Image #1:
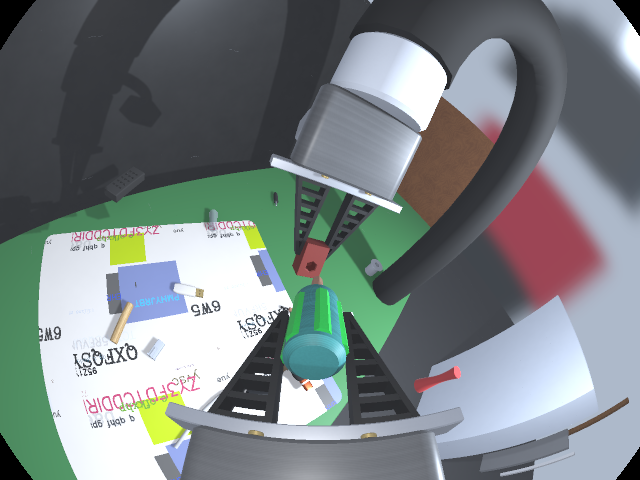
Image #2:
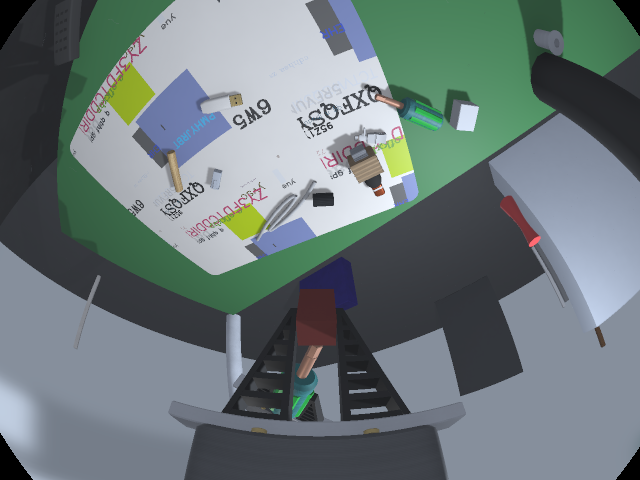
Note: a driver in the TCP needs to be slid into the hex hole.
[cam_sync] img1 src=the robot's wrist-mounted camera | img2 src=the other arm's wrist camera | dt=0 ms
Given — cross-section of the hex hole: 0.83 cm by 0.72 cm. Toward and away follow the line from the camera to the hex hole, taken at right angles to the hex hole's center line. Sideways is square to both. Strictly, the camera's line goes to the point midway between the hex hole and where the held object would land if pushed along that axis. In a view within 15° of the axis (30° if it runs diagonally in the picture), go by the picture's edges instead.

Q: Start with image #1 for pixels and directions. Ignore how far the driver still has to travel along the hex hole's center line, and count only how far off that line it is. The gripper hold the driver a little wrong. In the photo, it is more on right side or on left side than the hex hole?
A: Left side
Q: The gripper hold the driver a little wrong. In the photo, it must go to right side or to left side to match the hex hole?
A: Right side
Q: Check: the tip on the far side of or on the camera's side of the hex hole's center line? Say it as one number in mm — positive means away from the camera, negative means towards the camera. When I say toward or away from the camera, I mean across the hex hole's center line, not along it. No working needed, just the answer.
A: +1
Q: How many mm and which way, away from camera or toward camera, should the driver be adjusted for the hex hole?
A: 1 mm toward the camera.
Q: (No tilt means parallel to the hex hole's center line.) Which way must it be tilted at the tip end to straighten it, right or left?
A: left
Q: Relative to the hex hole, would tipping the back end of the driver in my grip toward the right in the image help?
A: Yes
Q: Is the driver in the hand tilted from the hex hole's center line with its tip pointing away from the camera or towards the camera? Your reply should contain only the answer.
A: Away
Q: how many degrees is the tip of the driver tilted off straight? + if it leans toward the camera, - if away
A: -16°
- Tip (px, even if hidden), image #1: (317, 280)
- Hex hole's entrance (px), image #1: (311, 266)
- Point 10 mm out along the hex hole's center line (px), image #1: (314, 273)
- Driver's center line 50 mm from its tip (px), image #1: (315, 319)
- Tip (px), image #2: (317, 343)
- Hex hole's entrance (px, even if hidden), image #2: (316, 323)
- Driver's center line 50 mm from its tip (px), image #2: (294, 388)
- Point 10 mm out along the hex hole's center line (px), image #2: (317, 336)
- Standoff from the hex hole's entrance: 18 mm
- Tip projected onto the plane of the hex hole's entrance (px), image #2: (316, 321)
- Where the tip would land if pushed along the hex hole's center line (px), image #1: (310, 268)
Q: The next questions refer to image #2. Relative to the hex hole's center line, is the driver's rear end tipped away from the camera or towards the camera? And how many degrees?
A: Towards, 1 deg
